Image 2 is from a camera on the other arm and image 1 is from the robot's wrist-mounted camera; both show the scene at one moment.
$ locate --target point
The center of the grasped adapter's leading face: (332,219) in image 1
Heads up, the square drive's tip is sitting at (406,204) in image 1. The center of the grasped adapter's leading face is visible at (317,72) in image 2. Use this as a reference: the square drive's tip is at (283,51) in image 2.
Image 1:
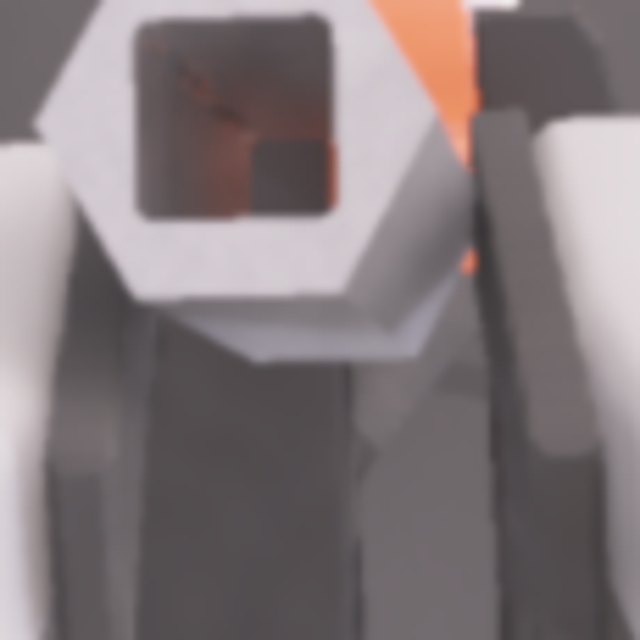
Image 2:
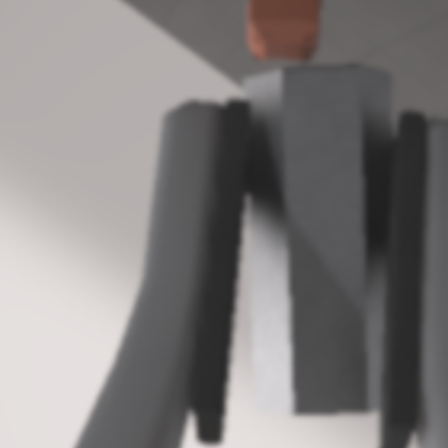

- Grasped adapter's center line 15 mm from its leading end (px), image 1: (289,174)
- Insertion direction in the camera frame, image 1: [0.10, -0.03, 0.99]
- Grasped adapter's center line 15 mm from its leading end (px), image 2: (322,241)
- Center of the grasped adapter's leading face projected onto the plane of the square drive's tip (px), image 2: (317,52)
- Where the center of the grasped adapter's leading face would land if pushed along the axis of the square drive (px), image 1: (333,210)
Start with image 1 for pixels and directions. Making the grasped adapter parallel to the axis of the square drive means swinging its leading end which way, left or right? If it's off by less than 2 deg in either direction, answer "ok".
Left
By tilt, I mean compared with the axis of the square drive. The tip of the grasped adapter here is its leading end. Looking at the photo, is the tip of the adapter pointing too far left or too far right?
It's pointing too far right.
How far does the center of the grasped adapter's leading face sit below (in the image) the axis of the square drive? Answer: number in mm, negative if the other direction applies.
+0.3
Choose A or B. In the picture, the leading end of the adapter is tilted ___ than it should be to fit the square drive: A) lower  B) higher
A
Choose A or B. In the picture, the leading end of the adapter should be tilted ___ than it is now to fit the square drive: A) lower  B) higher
B
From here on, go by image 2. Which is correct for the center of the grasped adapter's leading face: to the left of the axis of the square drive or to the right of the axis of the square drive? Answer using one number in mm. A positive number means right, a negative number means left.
+3.1
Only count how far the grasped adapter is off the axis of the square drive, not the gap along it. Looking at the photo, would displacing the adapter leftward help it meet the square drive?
Yes
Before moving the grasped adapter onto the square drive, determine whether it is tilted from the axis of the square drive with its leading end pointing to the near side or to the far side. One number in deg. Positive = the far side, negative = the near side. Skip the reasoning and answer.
-17
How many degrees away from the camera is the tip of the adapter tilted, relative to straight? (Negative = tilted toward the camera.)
-17°
